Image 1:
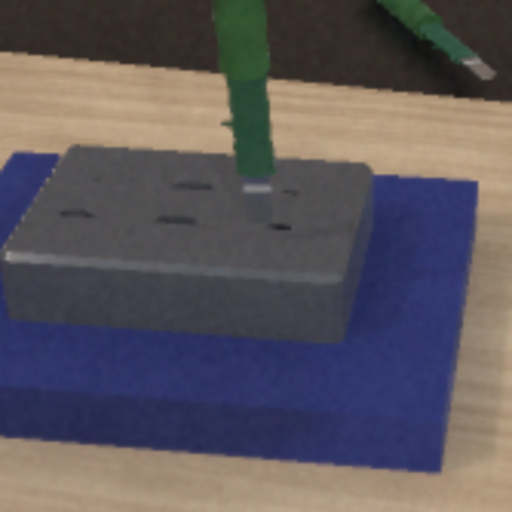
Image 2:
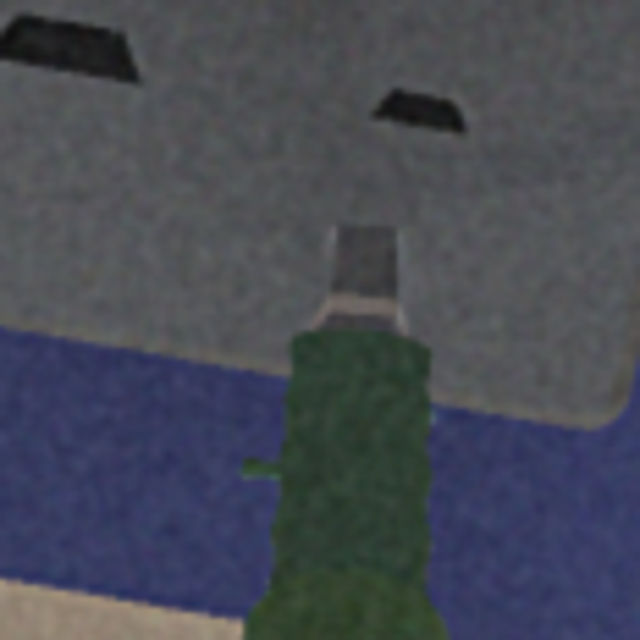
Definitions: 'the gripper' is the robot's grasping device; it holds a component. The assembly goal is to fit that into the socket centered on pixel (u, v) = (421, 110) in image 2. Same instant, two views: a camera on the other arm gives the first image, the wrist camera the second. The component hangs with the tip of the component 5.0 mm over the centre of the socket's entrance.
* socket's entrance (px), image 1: (278, 226)
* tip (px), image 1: (261, 220)
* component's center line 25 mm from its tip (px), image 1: (250, 119)
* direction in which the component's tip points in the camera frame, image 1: [0.02, 0.70, 0.71]
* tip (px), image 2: (366, 236)
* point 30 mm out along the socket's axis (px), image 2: (441, 254)
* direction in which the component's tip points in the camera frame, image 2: [0.04, -0.38, 0.92]
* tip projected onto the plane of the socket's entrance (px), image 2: (365, 213)
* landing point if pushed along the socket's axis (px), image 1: (262, 243)
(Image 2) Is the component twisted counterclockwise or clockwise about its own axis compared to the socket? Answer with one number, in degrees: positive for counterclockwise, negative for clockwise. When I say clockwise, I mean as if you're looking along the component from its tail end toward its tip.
+5
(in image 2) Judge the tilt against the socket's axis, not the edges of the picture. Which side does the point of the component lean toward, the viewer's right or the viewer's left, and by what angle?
The viewer's right, 2°
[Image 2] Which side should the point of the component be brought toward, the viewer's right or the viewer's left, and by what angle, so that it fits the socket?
The viewer's left, 2°
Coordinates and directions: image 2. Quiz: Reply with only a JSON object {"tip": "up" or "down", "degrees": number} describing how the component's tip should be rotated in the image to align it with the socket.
{"tip": "down", "degrees": 13}
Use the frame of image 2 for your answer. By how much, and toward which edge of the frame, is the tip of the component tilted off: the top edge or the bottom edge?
13° toward the top edge
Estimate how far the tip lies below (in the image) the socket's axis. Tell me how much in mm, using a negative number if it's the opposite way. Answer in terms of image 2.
+6.0
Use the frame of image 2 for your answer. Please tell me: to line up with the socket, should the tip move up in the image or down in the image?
up
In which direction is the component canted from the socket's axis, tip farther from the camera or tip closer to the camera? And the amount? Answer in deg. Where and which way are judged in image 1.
13° farther
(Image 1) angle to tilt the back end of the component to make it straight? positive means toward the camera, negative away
-13°
